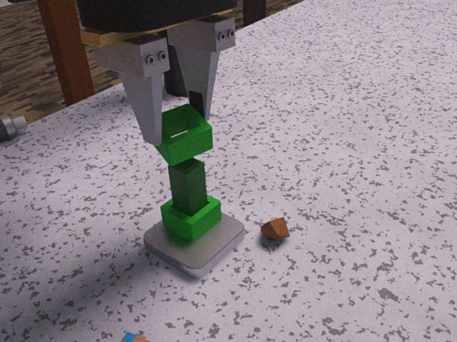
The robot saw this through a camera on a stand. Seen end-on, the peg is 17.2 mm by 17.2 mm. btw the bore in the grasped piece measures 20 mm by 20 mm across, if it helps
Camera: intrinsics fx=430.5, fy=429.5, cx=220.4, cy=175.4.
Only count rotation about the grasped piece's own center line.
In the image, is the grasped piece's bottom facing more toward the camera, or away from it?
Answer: away
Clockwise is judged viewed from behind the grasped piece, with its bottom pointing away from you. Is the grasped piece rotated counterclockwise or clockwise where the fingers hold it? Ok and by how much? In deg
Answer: clockwise, 17°
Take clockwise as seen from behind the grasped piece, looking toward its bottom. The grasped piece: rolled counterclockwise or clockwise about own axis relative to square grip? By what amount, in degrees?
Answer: clockwise, 17°
